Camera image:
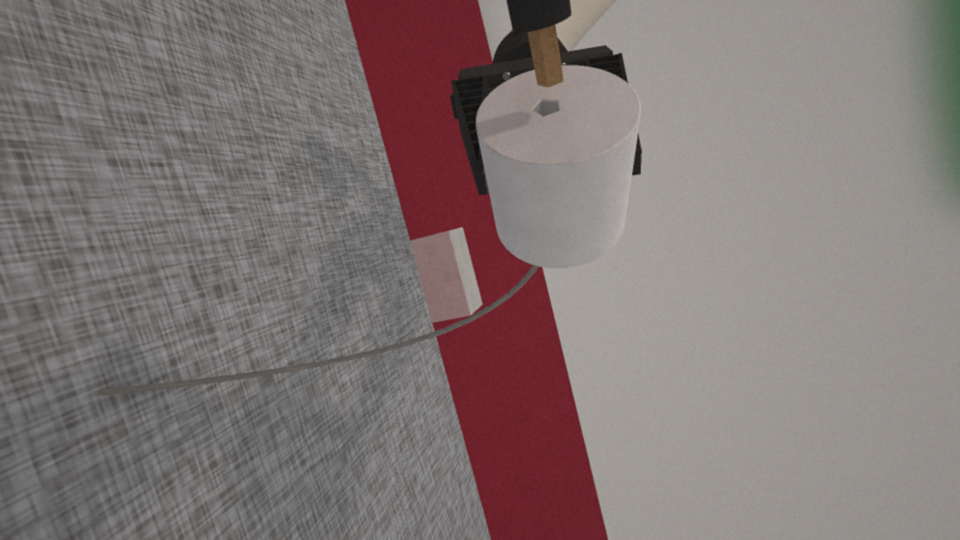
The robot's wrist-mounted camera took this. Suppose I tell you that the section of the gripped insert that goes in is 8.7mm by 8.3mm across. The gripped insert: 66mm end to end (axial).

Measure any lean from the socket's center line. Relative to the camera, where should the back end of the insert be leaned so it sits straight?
Toward the camera

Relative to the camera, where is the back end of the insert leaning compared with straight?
Away from the camera

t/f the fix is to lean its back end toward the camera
true

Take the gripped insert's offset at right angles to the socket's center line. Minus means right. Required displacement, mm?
2.0 mm

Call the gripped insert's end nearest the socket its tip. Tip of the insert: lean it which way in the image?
Left
